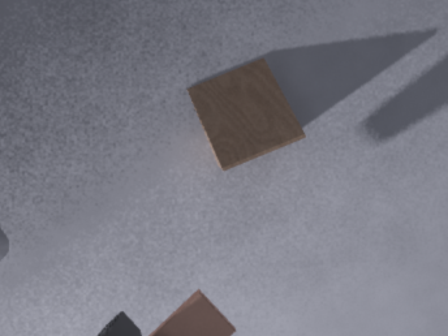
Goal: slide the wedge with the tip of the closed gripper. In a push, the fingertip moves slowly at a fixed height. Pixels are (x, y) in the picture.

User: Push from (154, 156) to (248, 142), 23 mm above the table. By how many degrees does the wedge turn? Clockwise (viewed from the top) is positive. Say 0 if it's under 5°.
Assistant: -29
